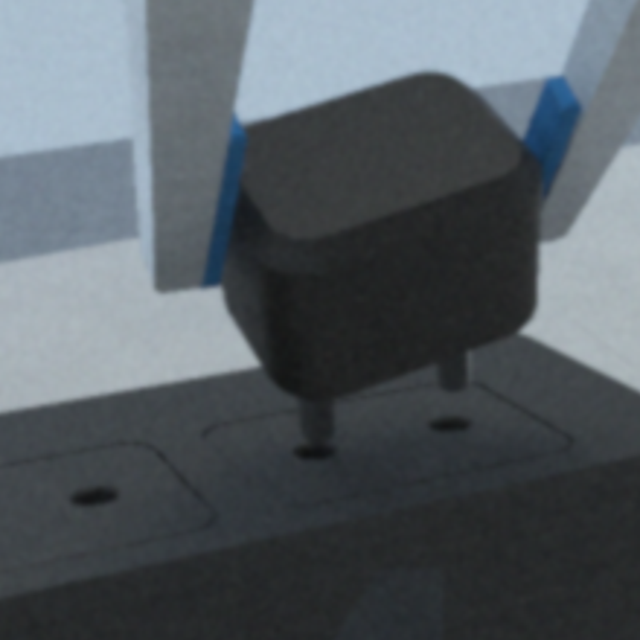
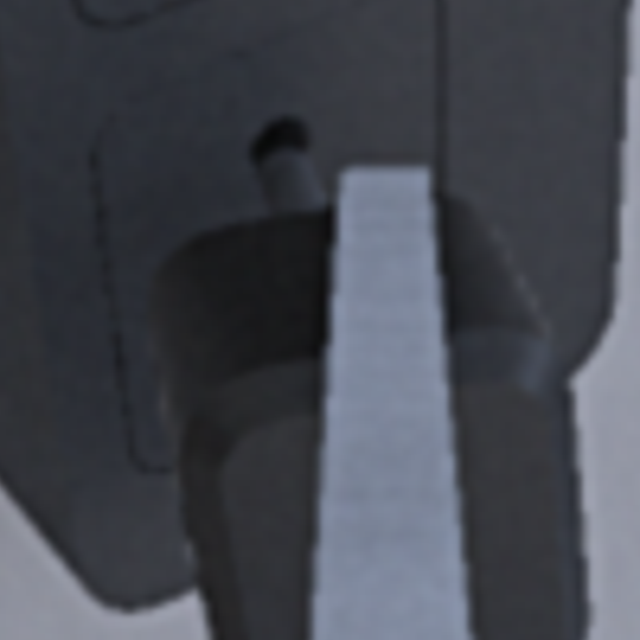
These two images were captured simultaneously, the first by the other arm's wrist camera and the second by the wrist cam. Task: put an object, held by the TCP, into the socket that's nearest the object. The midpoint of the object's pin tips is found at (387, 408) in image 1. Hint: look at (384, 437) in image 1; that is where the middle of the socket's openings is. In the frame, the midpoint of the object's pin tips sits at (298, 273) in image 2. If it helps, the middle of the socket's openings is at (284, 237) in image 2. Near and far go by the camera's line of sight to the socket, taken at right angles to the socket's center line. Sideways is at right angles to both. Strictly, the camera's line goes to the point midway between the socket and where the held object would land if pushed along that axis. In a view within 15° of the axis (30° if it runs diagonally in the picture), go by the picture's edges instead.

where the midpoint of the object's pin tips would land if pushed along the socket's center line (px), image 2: (267, 243)
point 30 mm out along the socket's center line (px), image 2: (520, 448)

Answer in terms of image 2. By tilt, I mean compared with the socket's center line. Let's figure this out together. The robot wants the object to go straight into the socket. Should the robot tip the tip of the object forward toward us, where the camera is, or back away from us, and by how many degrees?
Forward toward us, 22 degrees.

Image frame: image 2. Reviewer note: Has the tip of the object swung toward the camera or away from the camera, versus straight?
The tip has swung 22° away from the camera.
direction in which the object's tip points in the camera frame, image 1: [0.02, 0.61, 0.80]
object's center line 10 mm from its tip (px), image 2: (321, 340)
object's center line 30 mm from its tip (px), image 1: (374, 217)

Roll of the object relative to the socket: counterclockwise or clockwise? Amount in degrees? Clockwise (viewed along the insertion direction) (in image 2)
0°
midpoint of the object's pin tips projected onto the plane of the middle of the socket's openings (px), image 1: (388, 441)
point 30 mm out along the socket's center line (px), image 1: (371, 201)
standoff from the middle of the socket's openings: 4.5 mm

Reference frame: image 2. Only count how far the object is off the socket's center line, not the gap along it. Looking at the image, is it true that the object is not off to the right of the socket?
Yes

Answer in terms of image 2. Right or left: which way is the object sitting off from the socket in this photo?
left

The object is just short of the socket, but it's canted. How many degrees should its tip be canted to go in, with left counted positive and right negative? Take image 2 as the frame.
+15°

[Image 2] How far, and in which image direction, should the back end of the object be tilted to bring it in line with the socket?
15° to the right

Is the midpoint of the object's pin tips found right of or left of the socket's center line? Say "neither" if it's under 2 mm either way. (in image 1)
neither

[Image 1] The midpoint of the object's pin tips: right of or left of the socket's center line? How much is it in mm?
right, 0.5 mm
